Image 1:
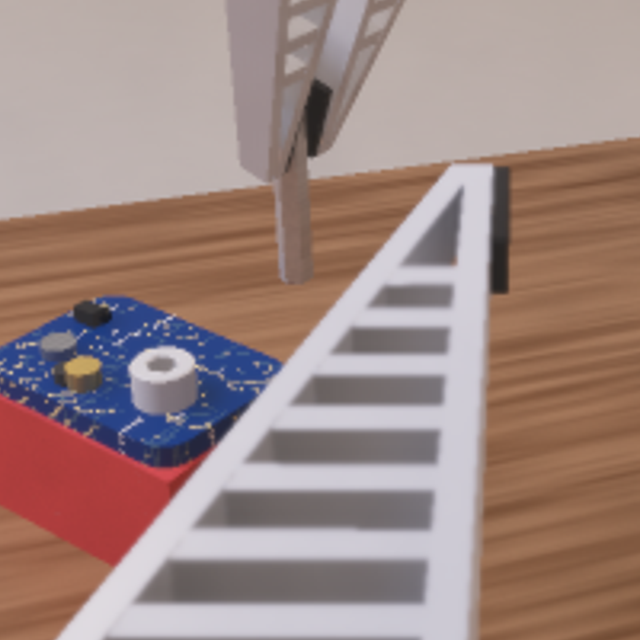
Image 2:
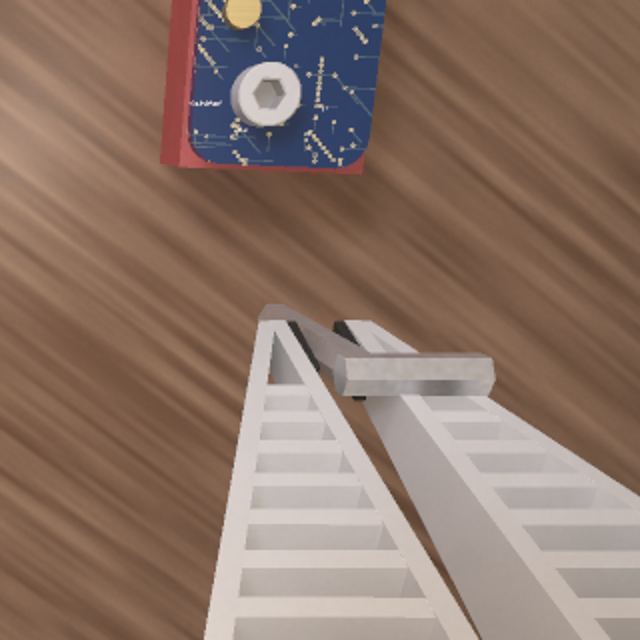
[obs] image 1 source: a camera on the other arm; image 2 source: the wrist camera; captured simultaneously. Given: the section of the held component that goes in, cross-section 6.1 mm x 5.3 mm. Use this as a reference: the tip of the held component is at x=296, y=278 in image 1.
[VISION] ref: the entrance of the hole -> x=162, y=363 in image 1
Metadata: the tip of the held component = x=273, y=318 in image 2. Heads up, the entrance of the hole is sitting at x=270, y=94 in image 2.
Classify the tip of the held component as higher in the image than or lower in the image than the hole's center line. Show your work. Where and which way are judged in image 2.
Leading end at x=273, y=318, hole at x=270, y=94
Gap along the axis ≈ 35.6 mm
Pushed straight in, it lands at x=230, y=288
Its miss has a component of 194.2 px toward the bottom of the picture
Scale that way ≈ 4.71 px/mm
Offset = 194.2 / 4.71 = 41.2 mm
Answer: Lower
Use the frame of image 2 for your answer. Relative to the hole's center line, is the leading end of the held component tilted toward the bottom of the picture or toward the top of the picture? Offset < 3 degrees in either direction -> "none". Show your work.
Leading end at x=273, y=318
30 mm back along its center line: x=324, y=350
If it were straight, that would be at x=324, y=354
The difference has a component of 4.3 px toward the top of the picture
At about 6.39 px/mm, that's 4.3 / 6.39 = 0.7 mm
Its tail end leans asin(0.7 / 30) = 1° that way, so its leading end points toward the bottom of the picture
Answer: none
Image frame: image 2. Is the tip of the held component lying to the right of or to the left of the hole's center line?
Left
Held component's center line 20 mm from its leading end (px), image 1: x=290, y=177
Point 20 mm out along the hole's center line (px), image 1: x=155, y=277
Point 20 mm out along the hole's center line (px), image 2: x=297, y=89
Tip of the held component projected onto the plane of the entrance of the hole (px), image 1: x=302, y=442
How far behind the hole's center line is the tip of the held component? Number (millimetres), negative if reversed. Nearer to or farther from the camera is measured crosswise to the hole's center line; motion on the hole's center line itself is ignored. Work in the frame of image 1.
-32.5
